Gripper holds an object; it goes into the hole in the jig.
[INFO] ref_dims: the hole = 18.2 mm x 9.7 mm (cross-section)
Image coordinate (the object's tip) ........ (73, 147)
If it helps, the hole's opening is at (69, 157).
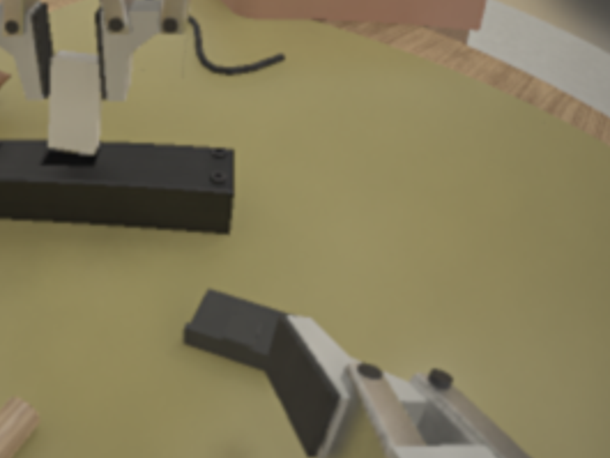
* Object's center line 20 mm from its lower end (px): (76, 93)
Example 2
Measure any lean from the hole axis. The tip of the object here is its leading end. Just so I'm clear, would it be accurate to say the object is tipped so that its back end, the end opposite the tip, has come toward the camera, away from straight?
No
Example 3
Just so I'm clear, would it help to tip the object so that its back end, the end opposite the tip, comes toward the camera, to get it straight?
Yes
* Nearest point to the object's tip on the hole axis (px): (68, 147)
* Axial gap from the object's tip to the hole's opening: 4.0 mm
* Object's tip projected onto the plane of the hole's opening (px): (74, 157)
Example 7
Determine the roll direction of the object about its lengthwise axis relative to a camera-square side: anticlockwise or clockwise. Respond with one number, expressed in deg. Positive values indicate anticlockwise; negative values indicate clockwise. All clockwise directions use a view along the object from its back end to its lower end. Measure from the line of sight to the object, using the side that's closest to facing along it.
-12
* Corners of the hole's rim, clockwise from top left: (47, 149), (98, 150), (92, 166), (40, 164)
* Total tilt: 10 degrees
